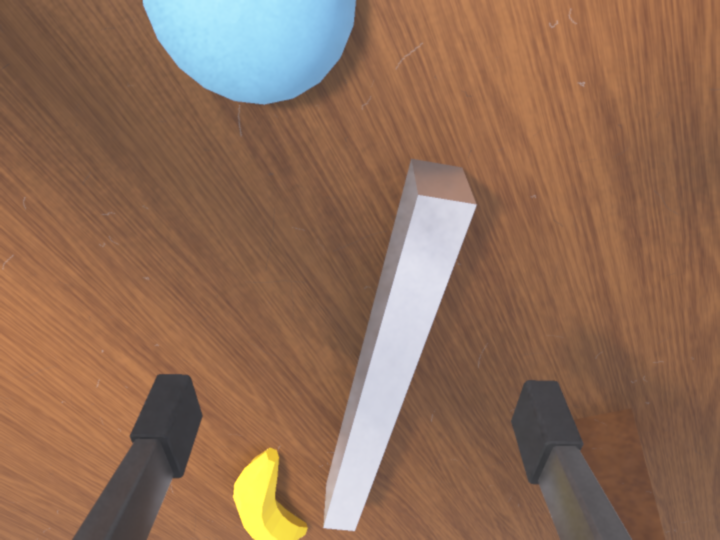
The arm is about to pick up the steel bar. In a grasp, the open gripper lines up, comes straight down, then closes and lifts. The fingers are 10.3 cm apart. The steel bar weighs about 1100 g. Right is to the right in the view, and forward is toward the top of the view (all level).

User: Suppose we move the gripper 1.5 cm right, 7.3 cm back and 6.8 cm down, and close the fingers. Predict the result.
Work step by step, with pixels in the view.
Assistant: Open fingertips: [290, 379] and [484, 382]
Their height above the table: 0.6 cm
Way in: clear.
The fingers overlap it by 2.3 cm from their tips.
Width at the pads: 2.2 cm
Once gripped, the pads press on it about 5° from head-on.
Weight: about 1100 g
Center of mass: [375, 391], 0.2 cm horizontally from the middle of where it's gripped
The pads can hold that.
Answer: It's held firmly, and lifts cleanly.

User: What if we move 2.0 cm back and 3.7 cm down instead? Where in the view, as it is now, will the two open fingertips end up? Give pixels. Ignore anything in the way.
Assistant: [233, 353] and [484, 357]

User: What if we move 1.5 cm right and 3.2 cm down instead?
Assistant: [260, 327] and [533, 331]

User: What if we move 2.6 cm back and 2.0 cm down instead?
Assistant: [226, 396] and [490, 400]

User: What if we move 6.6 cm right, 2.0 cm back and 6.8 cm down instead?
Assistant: [390, 305] and [613, 309]
